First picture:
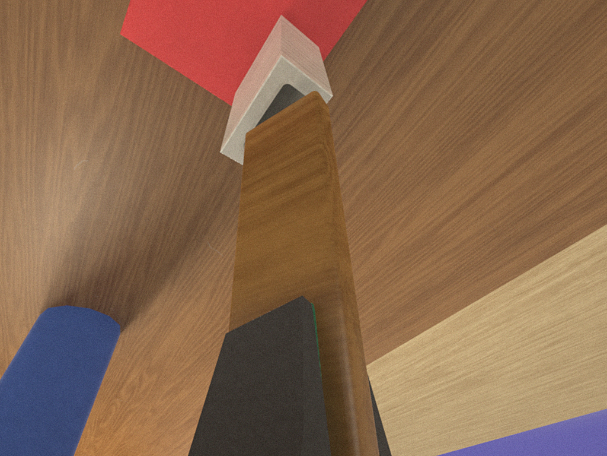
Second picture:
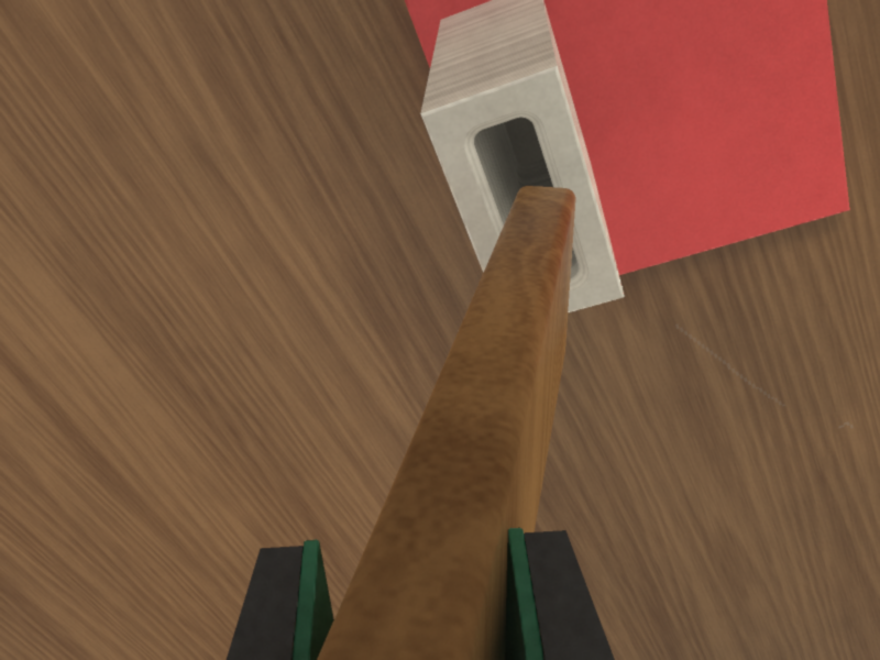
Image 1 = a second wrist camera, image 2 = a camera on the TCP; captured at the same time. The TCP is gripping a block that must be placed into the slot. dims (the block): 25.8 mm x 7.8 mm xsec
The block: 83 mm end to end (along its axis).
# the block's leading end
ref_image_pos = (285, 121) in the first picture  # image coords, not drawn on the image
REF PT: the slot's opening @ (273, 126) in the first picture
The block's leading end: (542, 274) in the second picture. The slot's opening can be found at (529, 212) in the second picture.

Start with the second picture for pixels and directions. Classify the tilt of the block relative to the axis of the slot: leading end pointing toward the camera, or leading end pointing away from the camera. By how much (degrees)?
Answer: 8 degrees away

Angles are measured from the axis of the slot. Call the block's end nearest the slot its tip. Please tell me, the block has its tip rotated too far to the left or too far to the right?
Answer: Too far to the right.

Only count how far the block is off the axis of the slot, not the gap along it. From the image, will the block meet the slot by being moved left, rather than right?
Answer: Yes

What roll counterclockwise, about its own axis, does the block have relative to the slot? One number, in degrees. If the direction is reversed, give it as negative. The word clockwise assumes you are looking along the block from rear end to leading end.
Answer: -19

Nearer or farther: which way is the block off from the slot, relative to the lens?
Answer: Farther
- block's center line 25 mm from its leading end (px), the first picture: (287, 184)
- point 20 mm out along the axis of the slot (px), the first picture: (272, 160)
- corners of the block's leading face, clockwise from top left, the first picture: (246, 133), (315, 90), (326, 107), (260, 146)
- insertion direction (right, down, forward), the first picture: [-0.05, -0.71, 0.71]
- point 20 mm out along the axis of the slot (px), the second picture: (535, 284)
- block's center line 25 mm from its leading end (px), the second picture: (519, 362)
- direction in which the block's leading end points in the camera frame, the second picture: [0.22, -0.46, 0.86]
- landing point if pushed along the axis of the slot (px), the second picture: (540, 250)
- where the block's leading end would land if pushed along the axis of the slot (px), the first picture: (285, 110)

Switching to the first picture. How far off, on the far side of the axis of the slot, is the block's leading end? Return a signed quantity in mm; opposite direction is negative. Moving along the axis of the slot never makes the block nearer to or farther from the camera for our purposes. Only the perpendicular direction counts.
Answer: -5.2

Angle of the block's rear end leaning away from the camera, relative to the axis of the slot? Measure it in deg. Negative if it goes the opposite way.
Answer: 11
